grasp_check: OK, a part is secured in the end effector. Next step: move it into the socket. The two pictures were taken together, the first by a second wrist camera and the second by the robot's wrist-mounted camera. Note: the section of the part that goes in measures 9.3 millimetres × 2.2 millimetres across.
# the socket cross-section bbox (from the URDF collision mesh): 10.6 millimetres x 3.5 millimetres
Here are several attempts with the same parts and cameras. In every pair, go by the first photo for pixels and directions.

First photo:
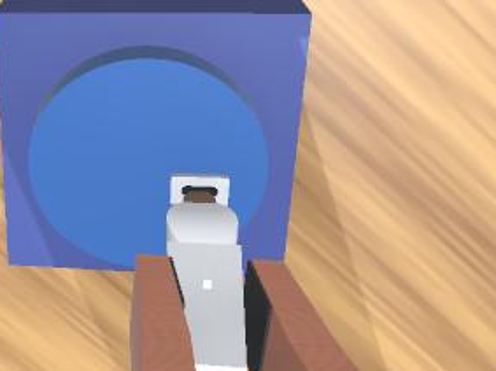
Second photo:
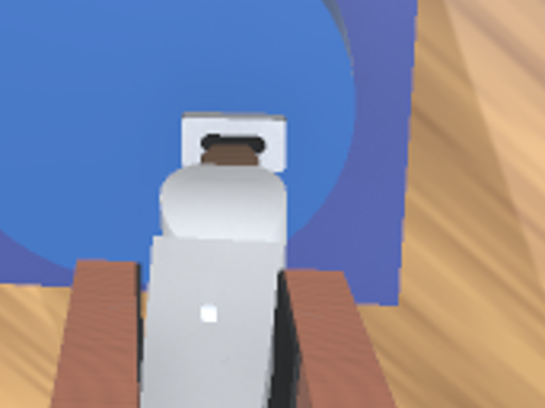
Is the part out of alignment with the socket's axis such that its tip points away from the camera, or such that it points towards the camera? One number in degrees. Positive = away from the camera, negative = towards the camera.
-4.2

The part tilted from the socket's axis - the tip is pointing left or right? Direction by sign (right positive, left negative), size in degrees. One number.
2.8

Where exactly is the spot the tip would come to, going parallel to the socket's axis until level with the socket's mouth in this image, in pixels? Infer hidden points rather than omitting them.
[198, 191]

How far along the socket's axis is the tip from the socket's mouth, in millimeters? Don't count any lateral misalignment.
1 mm

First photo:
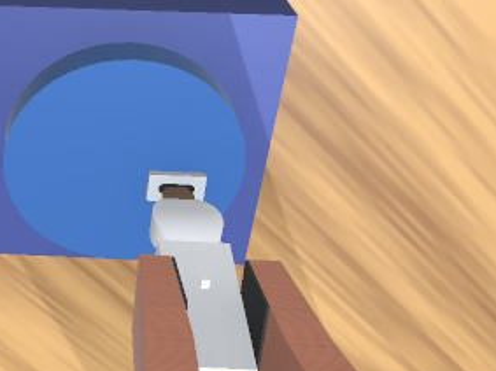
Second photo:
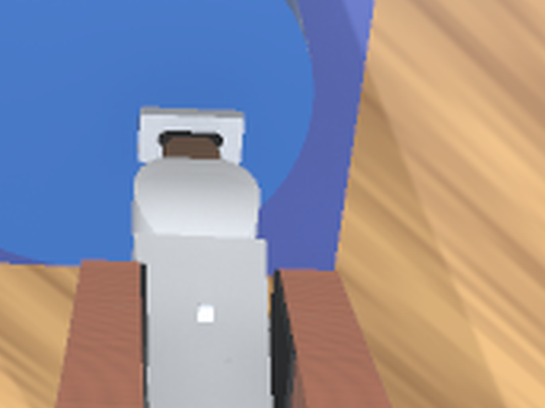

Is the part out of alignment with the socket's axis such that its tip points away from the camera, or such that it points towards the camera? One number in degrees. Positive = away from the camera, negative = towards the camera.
0.0

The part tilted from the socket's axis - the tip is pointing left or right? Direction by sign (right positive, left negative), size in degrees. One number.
0.0

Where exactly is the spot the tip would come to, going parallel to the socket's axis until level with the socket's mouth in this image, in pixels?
[176, 188]

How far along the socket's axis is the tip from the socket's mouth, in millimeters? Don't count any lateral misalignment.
0 mm

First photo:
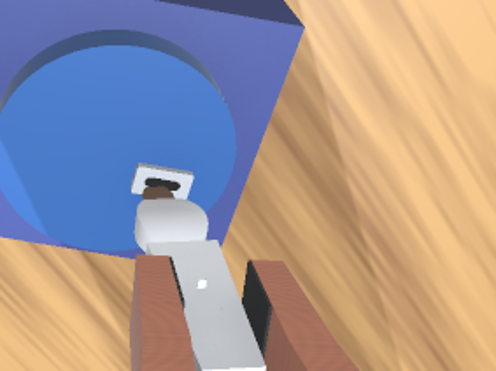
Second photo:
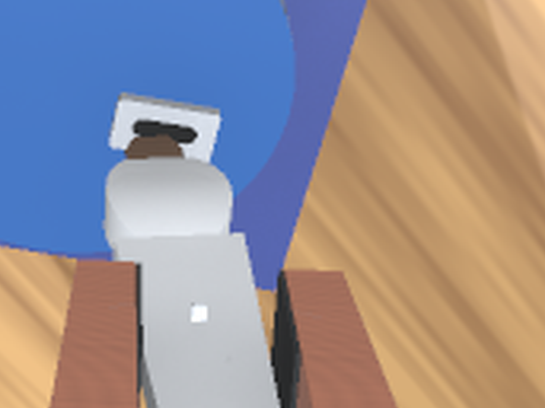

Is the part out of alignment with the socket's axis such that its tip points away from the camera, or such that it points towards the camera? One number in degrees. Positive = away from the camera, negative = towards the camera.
-3.6

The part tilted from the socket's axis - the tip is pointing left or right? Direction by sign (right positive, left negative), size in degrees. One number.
-6.6

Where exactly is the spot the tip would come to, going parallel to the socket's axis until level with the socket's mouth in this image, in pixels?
[154, 187]

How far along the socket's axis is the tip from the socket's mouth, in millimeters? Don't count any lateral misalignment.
1 mm

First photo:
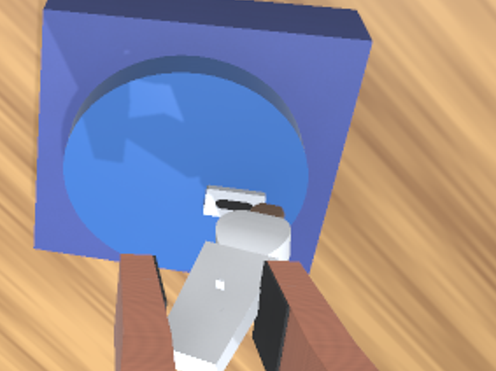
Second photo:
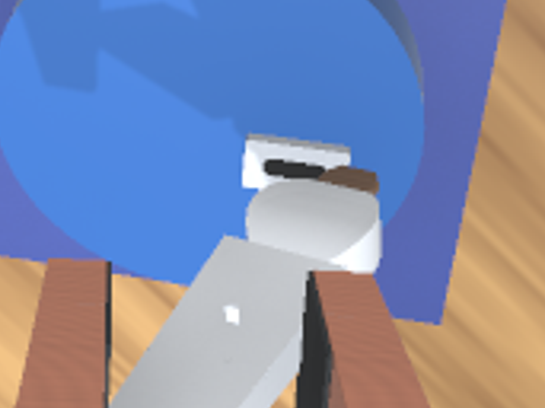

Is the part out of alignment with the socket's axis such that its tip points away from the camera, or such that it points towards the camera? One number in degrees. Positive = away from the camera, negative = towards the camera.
5.7

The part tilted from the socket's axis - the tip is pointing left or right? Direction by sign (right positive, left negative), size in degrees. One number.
20.0

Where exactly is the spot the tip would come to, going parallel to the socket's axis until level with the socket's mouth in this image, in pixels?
[270, 200]

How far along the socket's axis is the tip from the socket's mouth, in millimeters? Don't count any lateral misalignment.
3 mm

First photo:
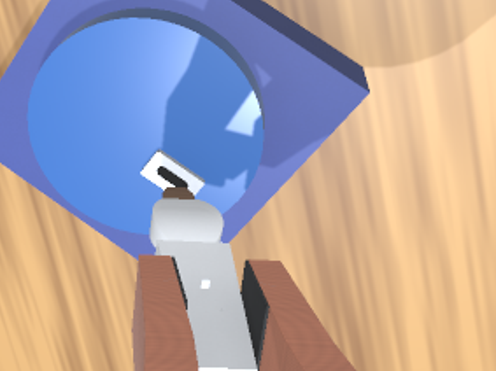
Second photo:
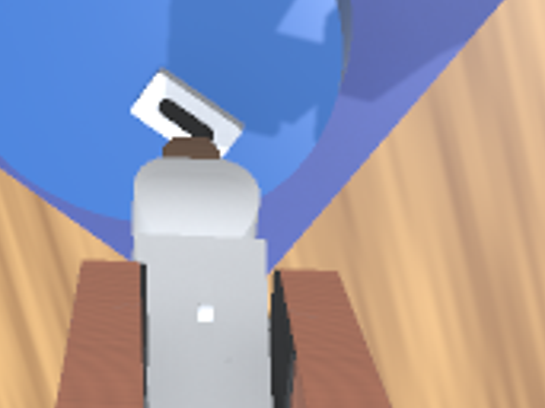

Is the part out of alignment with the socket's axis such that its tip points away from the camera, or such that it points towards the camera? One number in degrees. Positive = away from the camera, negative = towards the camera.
-4.8

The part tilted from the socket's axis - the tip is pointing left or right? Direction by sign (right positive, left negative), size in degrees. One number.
-17.2

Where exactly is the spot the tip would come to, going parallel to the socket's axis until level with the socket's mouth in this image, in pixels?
[178, 183]

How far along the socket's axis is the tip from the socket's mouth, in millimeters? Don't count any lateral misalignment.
4 mm
